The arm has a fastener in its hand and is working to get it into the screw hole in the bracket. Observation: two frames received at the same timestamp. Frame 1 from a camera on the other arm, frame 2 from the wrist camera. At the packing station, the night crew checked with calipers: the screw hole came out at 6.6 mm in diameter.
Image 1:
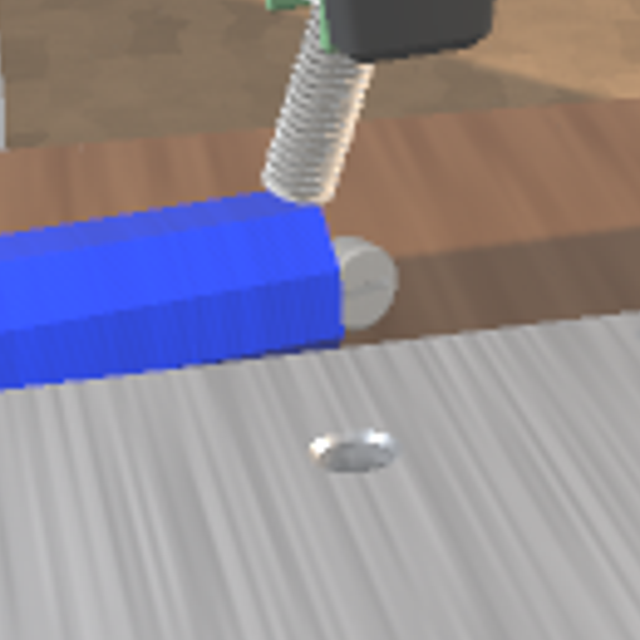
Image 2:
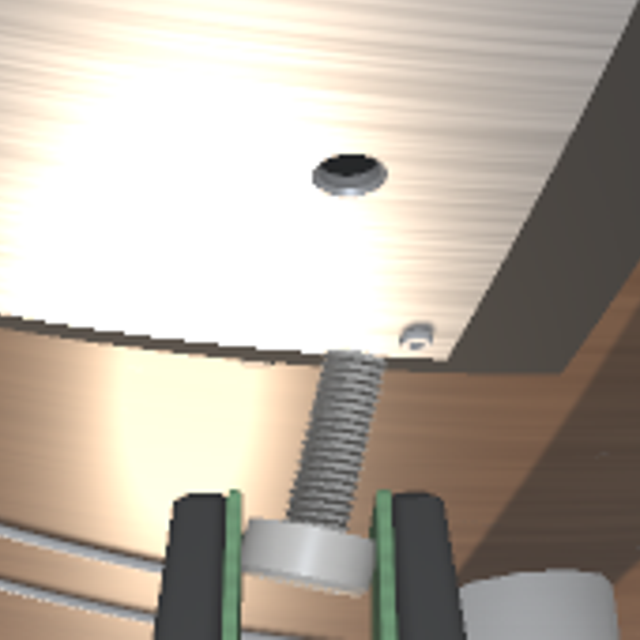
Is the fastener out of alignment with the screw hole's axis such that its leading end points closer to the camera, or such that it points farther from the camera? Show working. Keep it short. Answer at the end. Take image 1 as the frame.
If it were straight, the fastener would be seen about 70° from end-on
It's seen about 64° from end-on
Its rear end leans 70 - 64 = 6° closer to the camera, so its leading end points farther from the camera
=> farther
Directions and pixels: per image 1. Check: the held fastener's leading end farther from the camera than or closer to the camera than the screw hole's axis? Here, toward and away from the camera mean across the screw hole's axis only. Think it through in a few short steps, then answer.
Image 1: leading end at (296, 187), screw hole at (355, 451)
Image 2: leading end at (355, 356), screw hole at (349, 176)
Let g be the gap along the axis, d the offset away from image 1's camera, and s the offset to the right in image 1
s ≈ -3.5 mm
In image 1 it looks 21.2 mm out along the axis: 0.9 g + 0.45 d = 21.2
In image 2 it looks -0.1 mm across the axis (right is positive): 0.92 d - 0.39 s = -0.1
Solving: g = 24.4 mm, d = -1.6 mm
=> closer
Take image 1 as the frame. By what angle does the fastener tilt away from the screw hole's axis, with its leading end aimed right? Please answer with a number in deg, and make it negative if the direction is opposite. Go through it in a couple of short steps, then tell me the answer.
Leading end at (296, 187)
10 mm back along its center line: (330, 76)
If it were straight, that would be at (289, 66)
The difference has a component of 41.1 px right
At about 12.93 px/mm, that's 41.1 / 12.93 = 3.2 mm
Its rear end leans asin(3.2 / 10) = 19° that way, so its leading end points left
=> -19
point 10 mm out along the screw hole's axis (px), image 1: (349, 343)
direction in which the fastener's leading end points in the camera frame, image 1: [-0.30, 0.82, 0.48]
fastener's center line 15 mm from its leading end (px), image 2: (319, 508)
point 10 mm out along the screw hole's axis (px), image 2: (352, 252)
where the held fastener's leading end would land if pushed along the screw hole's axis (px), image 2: (348, 154)
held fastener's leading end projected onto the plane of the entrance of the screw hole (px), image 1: (313, 462)
